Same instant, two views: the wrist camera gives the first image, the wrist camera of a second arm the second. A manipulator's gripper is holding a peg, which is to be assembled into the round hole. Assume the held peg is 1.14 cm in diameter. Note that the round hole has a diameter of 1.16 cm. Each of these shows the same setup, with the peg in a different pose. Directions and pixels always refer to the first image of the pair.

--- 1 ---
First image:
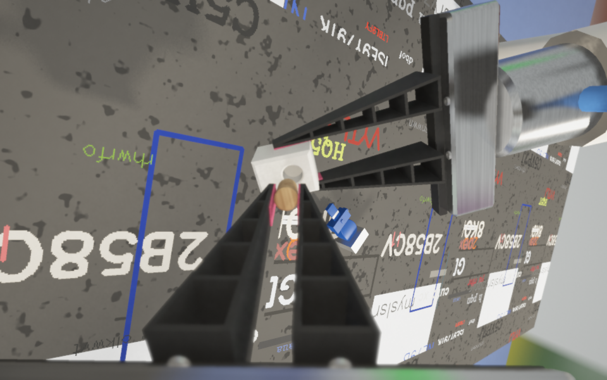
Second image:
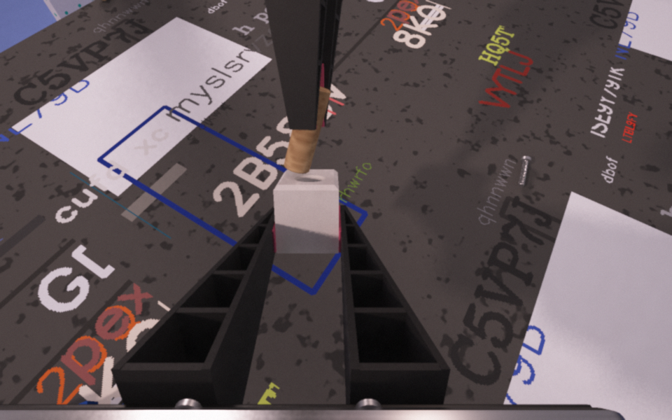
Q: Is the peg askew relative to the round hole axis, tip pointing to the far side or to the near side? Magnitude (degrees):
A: Far side, 17°
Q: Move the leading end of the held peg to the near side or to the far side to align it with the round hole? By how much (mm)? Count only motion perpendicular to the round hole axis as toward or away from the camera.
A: Near side, 7.2 mm
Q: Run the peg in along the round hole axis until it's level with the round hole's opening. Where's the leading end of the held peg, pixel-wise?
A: (287, 185)

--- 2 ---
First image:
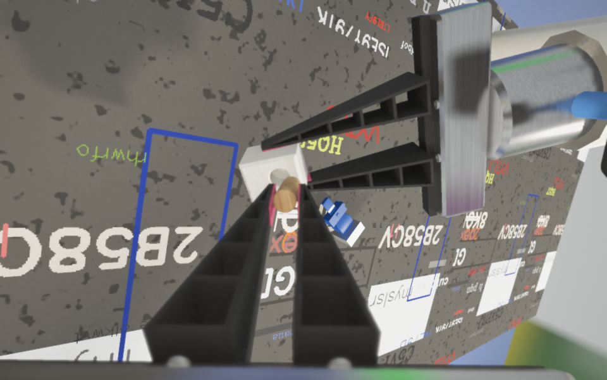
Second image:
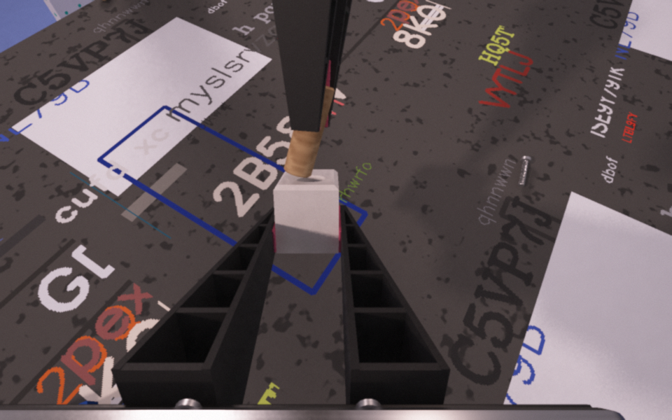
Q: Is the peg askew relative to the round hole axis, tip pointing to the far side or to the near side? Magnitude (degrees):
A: Far side, 16°
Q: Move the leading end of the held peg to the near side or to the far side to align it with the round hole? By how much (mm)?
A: Near side, 1.6 mm
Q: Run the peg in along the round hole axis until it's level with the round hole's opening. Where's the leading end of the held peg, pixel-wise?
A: (292, 182)
